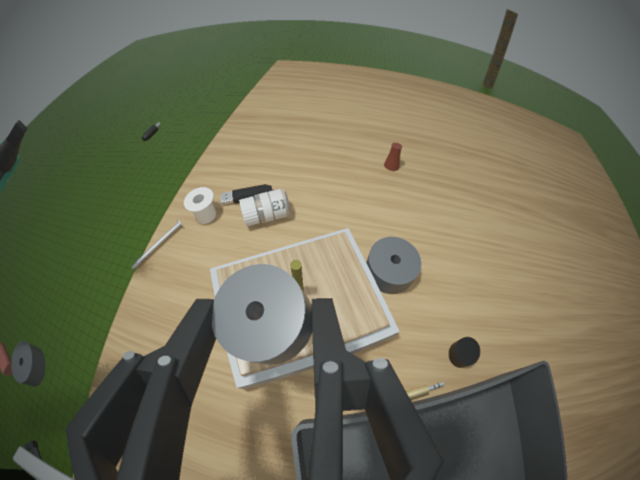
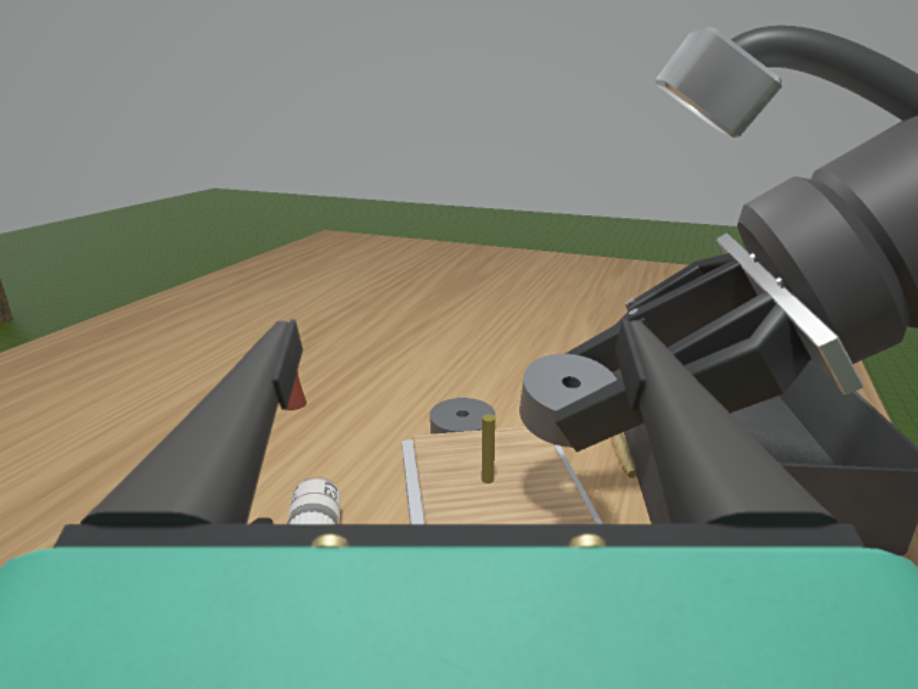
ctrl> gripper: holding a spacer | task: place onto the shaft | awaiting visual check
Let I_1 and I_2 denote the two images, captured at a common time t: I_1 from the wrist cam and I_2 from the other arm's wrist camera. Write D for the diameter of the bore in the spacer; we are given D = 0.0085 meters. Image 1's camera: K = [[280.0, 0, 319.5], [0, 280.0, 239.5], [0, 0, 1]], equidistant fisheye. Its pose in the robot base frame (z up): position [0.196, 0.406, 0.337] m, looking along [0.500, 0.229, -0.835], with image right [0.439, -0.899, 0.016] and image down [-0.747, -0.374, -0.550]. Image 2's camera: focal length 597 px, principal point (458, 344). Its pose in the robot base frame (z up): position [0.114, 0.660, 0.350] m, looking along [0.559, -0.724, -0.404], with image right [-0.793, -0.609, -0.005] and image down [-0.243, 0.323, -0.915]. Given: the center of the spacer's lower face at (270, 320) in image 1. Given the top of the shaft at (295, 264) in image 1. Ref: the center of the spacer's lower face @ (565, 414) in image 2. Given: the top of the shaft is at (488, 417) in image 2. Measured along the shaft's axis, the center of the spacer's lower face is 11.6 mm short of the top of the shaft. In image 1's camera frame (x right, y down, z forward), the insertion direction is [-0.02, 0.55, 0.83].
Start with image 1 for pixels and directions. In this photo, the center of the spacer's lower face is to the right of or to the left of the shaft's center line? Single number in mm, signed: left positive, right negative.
20
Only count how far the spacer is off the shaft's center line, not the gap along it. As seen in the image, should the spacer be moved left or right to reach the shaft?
Right
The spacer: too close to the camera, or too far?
Too close
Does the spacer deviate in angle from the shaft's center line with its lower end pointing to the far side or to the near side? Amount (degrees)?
Far side, 2 degrees
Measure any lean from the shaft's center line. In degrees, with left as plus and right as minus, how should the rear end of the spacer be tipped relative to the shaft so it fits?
-12°
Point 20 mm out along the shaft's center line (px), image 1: (293, 245)
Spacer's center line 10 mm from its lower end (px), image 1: (262, 315)
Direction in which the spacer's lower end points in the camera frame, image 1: [0.18, 0.47, 0.86]
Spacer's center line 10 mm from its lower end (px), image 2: (568, 398)
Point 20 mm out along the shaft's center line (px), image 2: (489, 381)
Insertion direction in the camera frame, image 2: [0.00, 0.91, 0.40]
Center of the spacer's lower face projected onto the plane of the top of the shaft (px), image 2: (563, 436)
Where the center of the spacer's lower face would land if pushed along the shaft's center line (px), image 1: (273, 327)
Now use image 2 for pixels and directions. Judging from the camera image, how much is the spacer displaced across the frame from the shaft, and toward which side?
36 mm toward the right
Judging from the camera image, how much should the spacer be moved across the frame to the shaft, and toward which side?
36 mm toward the left
